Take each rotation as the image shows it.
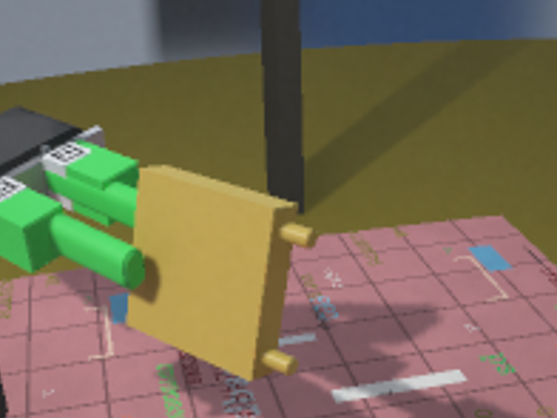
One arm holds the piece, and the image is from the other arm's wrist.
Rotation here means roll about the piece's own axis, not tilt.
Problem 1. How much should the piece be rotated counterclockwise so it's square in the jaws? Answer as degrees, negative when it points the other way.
+20
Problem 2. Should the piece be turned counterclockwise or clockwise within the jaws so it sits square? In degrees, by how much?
20° counterclockwise
